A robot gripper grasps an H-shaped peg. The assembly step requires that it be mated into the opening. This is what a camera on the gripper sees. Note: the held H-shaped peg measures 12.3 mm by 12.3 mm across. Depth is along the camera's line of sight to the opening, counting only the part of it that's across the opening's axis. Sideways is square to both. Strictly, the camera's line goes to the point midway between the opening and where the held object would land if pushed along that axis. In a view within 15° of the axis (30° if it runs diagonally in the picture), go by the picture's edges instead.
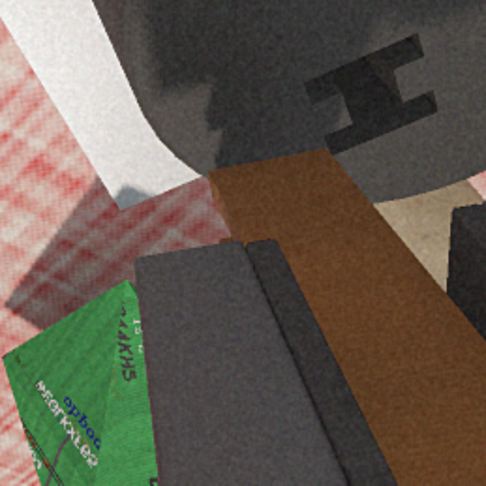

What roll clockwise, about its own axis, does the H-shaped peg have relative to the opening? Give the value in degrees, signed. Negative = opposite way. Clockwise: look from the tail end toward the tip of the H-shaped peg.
15
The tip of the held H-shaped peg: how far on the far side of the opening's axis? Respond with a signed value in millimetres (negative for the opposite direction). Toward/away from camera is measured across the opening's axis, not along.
0
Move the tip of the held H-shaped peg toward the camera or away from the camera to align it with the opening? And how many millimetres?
0 mm
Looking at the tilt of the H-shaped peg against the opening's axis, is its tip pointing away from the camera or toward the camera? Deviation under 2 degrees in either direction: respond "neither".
Away
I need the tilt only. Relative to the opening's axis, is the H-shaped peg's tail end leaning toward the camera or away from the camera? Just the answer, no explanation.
Toward
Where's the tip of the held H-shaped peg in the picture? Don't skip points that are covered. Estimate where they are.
(271, 205)
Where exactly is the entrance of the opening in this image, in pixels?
(372, 97)
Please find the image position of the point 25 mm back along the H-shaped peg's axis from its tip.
(403, 419)
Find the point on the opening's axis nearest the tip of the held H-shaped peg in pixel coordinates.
(403, 132)
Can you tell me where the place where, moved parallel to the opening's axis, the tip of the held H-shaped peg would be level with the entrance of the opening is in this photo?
(249, 167)
